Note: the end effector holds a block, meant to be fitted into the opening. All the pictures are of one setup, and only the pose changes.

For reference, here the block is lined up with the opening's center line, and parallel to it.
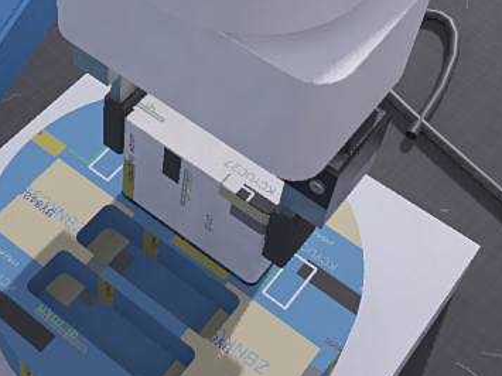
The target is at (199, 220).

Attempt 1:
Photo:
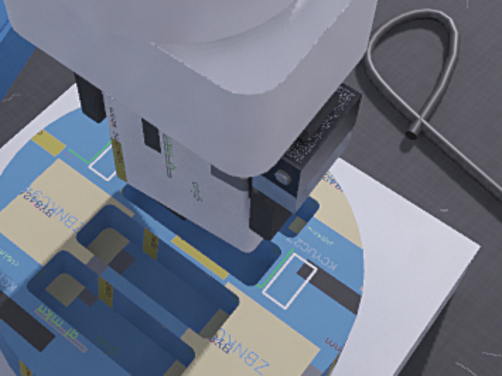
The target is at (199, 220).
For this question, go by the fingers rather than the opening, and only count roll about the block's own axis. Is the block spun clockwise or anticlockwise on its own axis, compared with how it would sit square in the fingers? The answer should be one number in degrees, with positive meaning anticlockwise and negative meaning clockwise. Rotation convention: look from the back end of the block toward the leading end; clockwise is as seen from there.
0

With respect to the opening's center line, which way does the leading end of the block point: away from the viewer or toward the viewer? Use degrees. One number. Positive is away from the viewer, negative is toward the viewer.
-4

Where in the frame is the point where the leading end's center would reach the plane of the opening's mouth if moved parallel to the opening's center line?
(192, 216)

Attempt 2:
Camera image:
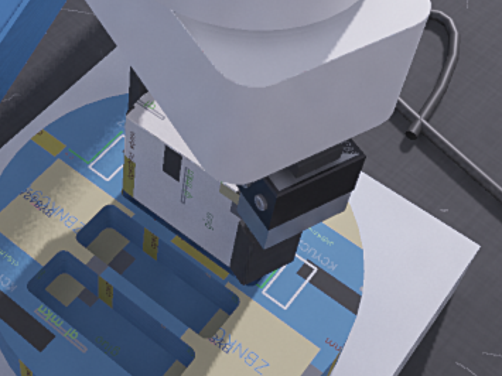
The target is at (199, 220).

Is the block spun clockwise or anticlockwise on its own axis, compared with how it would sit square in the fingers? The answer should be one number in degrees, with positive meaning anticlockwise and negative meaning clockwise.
22

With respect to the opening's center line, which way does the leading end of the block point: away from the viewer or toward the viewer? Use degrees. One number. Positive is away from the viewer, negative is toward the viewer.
0

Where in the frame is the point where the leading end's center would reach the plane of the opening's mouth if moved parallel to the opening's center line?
(199, 220)

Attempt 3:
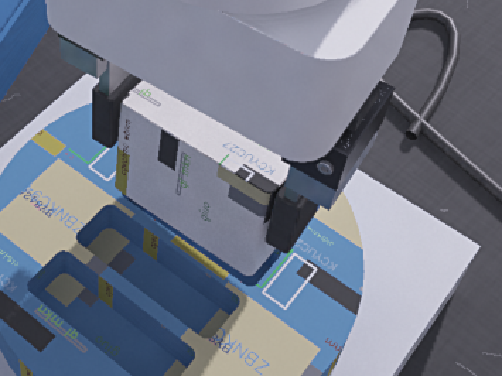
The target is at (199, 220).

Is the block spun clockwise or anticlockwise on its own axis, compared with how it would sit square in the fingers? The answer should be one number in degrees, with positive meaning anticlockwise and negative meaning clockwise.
-4

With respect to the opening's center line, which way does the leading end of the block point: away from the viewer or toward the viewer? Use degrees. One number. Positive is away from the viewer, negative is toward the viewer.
-6

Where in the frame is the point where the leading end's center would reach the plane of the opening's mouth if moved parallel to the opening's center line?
(192, 228)

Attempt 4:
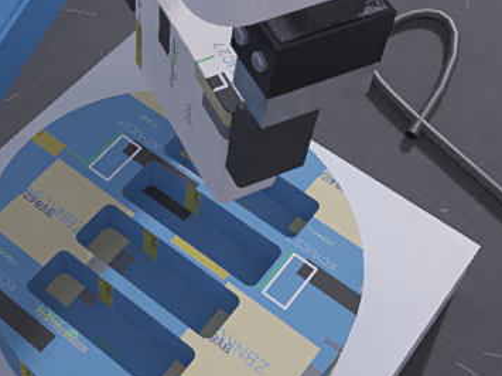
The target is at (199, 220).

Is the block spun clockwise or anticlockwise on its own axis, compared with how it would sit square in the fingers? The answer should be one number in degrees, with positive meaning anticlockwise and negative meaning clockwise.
0

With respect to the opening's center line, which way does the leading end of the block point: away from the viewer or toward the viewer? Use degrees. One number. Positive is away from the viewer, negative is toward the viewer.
2

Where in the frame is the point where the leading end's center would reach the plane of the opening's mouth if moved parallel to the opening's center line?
(185, 236)

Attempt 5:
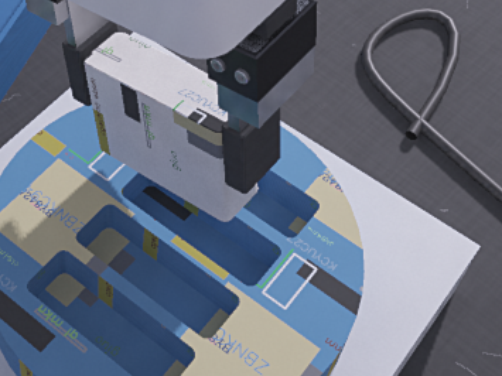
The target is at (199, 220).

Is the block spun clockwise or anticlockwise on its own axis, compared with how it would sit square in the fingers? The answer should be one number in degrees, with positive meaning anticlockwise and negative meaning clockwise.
0

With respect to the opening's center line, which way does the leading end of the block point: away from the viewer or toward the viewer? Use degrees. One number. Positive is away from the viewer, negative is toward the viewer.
-6

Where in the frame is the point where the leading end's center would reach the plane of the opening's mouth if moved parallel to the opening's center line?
(173, 192)

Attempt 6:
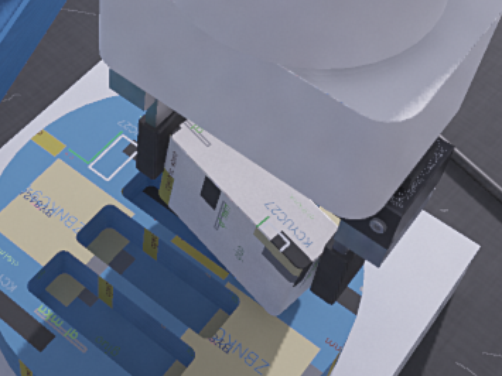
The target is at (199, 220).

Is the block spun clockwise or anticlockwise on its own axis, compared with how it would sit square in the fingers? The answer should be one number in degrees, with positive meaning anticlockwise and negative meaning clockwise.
-9

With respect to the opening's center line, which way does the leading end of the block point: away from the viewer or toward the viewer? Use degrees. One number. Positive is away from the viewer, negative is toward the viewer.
8

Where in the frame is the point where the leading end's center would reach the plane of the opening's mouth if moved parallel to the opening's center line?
(231, 246)

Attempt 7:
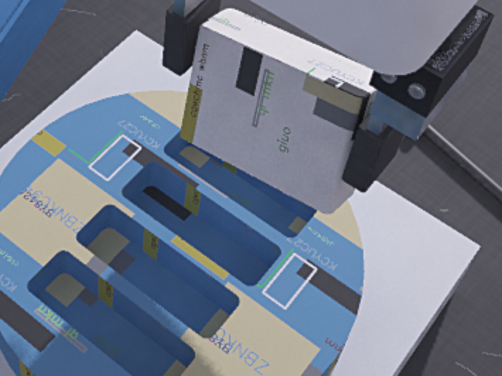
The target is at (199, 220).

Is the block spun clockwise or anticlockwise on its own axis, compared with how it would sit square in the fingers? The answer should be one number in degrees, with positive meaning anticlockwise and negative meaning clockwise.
-1

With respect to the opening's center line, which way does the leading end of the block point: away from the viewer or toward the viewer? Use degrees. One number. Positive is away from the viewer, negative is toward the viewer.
-20

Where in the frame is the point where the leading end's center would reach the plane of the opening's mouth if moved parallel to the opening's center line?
(251, 217)
